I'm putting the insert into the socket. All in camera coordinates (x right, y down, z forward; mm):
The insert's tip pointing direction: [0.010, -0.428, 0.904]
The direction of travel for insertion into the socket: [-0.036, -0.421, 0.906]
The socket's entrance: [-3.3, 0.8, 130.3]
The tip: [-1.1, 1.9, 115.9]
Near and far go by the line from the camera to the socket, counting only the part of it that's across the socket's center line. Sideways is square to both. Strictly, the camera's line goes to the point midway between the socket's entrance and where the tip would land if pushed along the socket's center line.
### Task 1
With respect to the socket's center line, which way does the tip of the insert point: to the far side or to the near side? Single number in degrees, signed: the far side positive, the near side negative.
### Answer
0

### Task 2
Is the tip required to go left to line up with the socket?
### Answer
yes

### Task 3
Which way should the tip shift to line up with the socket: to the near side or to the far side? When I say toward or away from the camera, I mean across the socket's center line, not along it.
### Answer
far side

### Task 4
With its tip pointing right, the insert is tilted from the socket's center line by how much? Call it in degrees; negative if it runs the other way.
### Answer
3
